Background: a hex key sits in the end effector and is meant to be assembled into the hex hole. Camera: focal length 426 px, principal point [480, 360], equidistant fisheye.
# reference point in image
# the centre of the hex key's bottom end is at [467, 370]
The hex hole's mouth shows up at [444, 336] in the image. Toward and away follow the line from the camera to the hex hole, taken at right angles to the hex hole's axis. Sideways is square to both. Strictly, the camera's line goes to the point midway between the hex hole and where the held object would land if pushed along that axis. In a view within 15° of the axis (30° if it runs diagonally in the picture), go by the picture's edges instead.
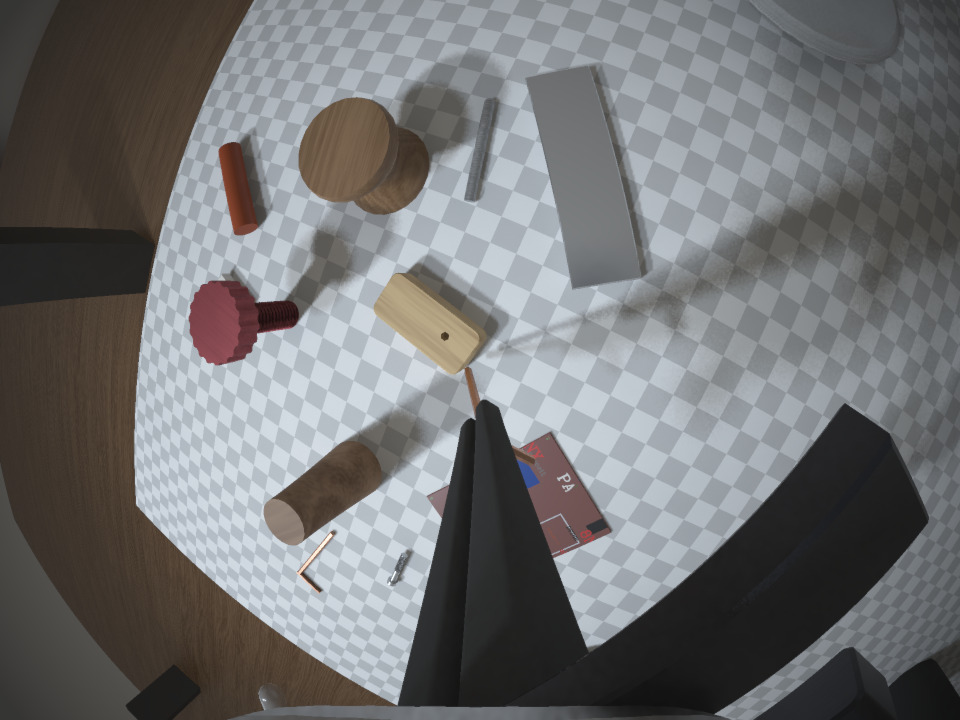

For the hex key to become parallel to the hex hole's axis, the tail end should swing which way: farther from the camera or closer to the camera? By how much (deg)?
14° farther

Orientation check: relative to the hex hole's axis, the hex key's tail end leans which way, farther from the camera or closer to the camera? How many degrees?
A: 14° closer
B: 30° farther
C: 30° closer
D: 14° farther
A

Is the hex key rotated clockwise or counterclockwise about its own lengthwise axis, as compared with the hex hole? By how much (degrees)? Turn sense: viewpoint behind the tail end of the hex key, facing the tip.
Unclear from this view: probably between 25° clockwise and 7° counterclockwise. I'd look again from closer, or from another side.

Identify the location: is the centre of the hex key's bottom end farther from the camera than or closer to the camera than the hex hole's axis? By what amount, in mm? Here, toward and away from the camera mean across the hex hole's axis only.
3.2 mm closer
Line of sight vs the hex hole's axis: 20°
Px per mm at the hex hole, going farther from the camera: 2.1
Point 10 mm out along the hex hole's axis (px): [437, 338]
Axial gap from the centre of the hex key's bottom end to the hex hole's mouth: 0.8 mm
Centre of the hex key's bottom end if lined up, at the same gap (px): [444, 336]
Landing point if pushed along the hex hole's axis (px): [468, 369]
